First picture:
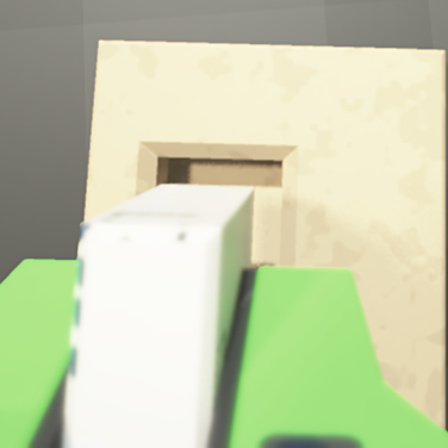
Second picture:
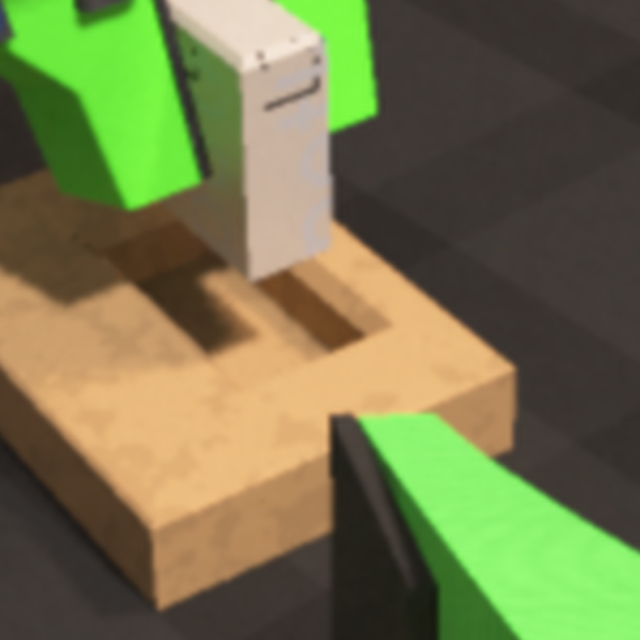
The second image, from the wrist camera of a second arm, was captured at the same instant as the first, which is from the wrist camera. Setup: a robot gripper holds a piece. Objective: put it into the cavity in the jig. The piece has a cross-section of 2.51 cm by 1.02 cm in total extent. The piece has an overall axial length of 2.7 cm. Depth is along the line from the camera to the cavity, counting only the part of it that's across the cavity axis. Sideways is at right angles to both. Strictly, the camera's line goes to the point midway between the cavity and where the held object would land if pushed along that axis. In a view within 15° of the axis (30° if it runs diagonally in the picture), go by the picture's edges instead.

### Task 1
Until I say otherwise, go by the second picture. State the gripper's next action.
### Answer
It's lined up and straight, so guide it straight in.
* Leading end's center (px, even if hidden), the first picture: (203, 305)
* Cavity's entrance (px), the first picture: (211, 291)
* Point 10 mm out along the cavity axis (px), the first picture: (196, 316)
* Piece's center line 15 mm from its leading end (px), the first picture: (173, 354)
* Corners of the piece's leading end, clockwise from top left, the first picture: (171, 192), (246, 194), (236, 424), (156, 422)
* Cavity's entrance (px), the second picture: (228, 278)
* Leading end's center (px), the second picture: (225, 216)
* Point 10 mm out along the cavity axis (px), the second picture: (224, 205)
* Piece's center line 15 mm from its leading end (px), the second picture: (220, 100)
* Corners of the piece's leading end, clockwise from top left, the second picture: (137, 180), (200, 155), (318, 254), (252, 281)
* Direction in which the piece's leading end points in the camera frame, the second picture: [0.10, 0.83, 0.55]
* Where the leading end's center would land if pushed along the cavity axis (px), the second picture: (228, 284)
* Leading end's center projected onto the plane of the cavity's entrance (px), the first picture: (215, 284)
